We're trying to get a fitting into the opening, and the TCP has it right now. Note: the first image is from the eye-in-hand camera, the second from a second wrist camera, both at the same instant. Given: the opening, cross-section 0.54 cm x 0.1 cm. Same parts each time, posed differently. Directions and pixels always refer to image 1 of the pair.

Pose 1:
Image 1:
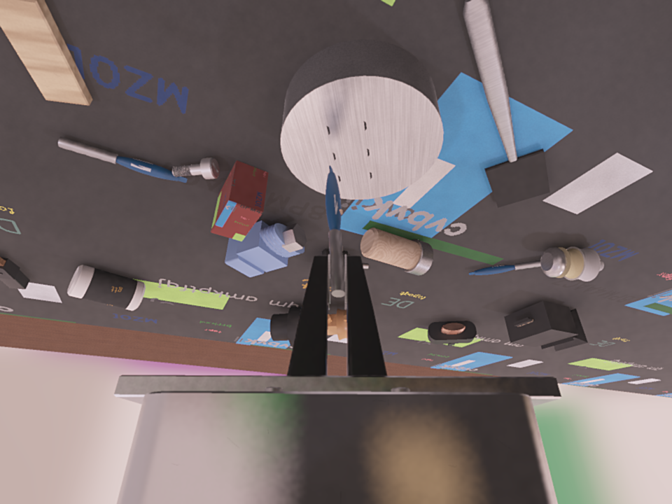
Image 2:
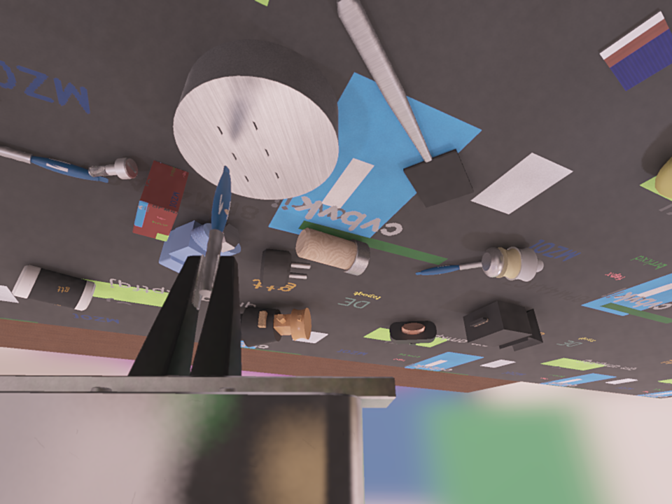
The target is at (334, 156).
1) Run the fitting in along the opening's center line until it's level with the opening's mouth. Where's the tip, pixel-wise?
(331, 153)

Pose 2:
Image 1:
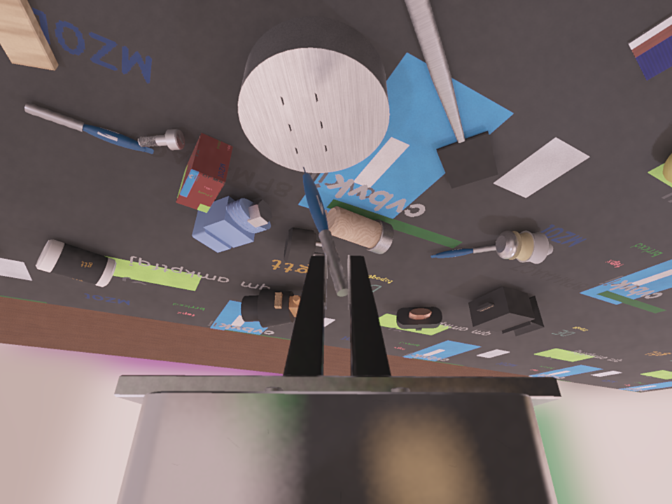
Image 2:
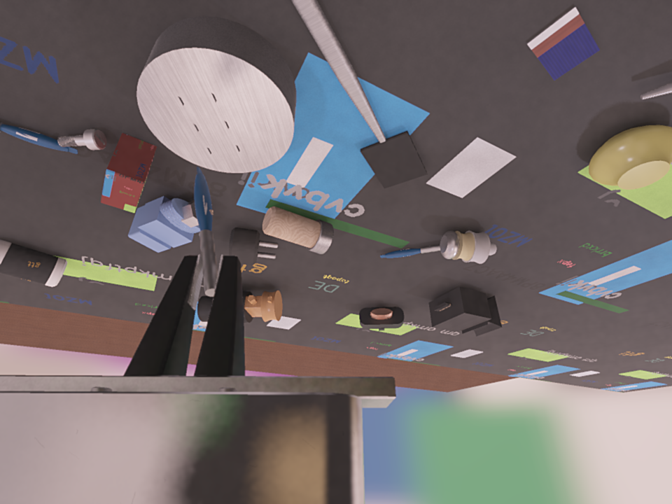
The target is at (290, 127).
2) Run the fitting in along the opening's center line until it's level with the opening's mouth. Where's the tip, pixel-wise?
(307, 121)
